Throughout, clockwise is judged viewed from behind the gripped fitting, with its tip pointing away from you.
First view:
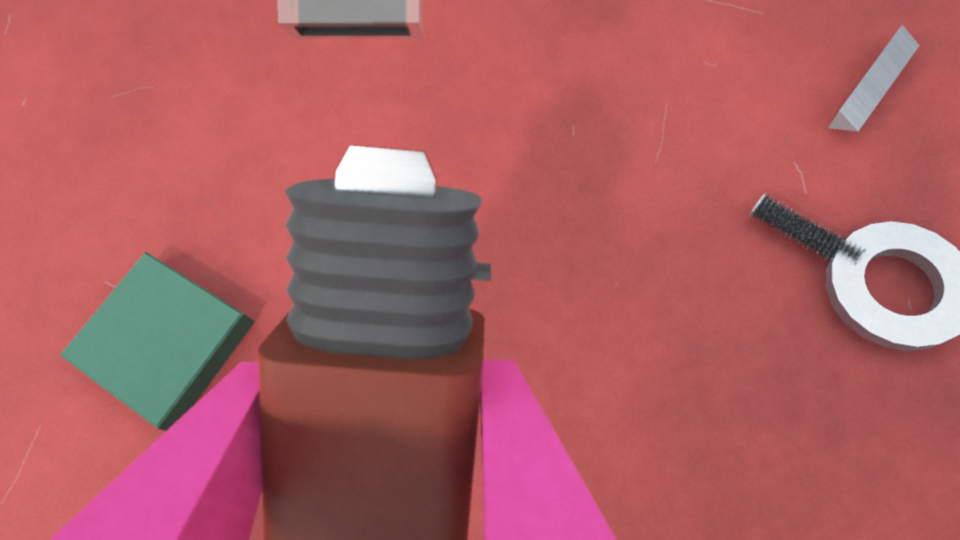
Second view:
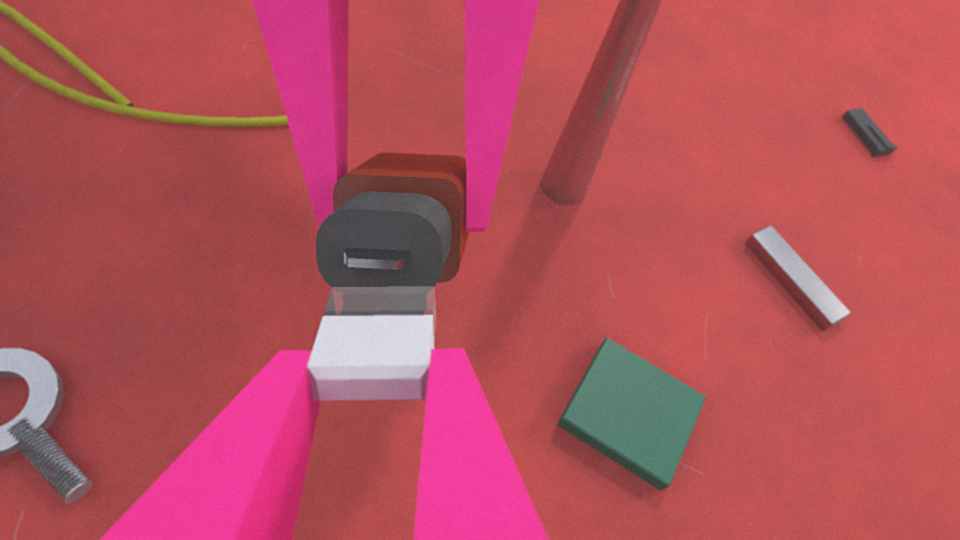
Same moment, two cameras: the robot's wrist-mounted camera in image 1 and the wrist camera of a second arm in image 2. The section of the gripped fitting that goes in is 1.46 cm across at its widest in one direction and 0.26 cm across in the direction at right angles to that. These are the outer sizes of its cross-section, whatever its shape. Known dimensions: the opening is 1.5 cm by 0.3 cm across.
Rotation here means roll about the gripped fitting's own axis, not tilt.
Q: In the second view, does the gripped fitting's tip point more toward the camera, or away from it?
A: toward
